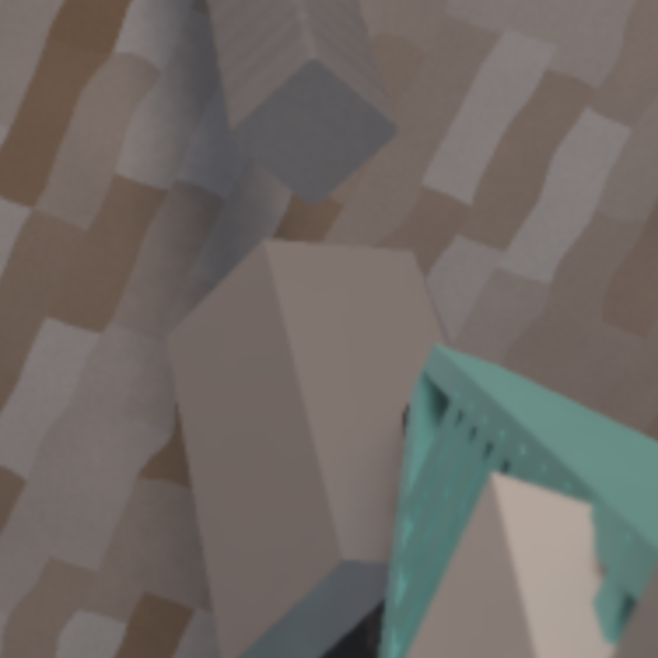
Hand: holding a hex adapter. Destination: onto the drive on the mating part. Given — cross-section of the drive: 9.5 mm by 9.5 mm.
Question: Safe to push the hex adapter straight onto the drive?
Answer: Not yet. Tilt the hex adapter's back end 2° left and 5° to the near side, pivoting on its leading end. Twist it 5° clockwise, as seen from its back end. Shift the hex adapter 3.3 mm right and 2.4 mm to the near side. Then push it straight on.
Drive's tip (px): (313, 133)
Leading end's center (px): (312, 345)
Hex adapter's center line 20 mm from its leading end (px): (375, 584)
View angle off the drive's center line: 32°
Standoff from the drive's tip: 21.7 mm
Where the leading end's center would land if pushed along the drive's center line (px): (276, 167)
